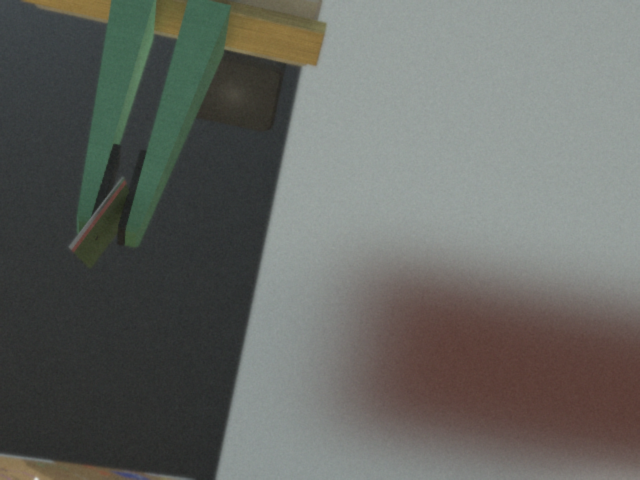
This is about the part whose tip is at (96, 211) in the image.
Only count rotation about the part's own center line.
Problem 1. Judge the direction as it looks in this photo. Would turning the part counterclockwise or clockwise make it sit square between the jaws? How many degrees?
Counterclockwise, 23.9 degrees
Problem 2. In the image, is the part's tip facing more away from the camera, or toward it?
Toward
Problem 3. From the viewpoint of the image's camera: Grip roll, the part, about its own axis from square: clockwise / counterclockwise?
Clockwise
